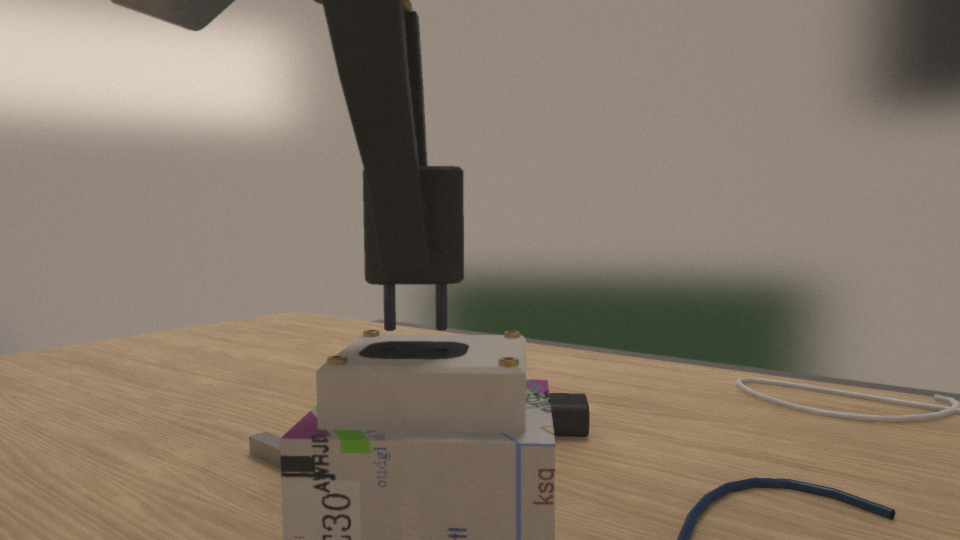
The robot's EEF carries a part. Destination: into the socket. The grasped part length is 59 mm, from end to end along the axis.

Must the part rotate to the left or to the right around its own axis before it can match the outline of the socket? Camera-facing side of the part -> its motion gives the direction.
Left
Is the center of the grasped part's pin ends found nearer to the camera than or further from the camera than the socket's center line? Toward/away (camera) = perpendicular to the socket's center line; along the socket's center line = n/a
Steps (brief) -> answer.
Leading end at (415, 329), socket at (415, 349)
Gap along the axis ≈ 6.7 mm
Pushed straight in, it lands at (416, 347)
Its miss has a component of 1.7 px further from the camera
Scale that way ≈ 0.56 px/mm
Offset = 1.7 / 0.56 = 3.0 mm
Final answer: Further
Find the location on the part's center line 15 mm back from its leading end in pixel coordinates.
(415, 289)
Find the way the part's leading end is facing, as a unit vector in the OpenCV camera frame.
[0.00, 1.00, 0.09]
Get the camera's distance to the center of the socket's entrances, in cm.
24.2 cm
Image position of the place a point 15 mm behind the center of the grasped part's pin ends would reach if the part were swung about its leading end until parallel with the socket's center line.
(415, 289)
